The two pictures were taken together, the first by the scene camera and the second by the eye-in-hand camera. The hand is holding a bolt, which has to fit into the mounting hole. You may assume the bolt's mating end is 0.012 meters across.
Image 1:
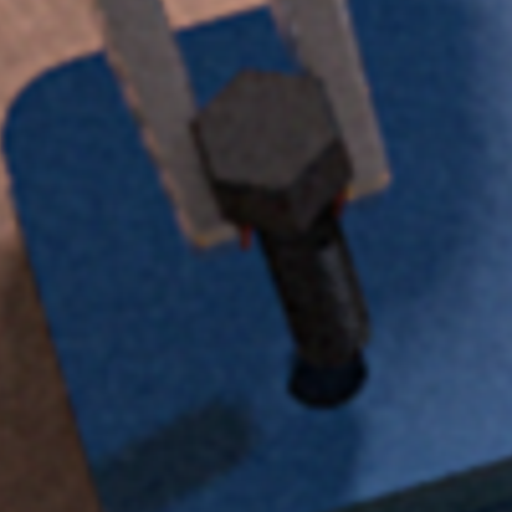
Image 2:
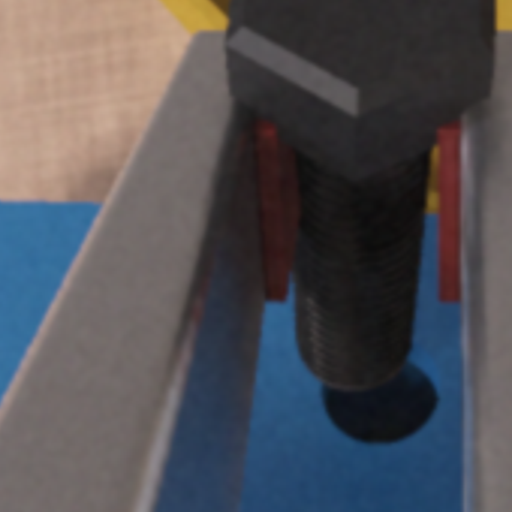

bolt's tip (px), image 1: [332, 331]
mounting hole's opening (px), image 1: [324, 372]
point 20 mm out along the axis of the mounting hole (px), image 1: [312, 309]
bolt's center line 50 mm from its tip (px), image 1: [275, 160]
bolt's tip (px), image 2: [354, 338]
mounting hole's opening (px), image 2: [380, 387]
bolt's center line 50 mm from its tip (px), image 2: [363, 48]
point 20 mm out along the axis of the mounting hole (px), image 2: [373, 297]
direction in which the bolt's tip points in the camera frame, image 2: [-0.06, 0.61, 0.79]
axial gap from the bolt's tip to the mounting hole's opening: 11 mm
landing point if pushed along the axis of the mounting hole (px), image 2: [359, 387]
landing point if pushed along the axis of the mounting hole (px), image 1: [339, 367]
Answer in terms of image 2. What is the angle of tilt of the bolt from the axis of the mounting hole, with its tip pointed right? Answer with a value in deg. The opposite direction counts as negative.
-3
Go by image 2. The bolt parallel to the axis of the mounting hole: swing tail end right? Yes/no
no
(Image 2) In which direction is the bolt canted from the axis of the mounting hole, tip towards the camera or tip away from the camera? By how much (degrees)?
away, 2°
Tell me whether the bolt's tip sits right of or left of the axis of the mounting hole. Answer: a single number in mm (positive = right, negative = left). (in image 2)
-2
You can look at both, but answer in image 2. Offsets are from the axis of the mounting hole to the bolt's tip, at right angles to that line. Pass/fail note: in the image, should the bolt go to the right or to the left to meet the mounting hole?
To the right
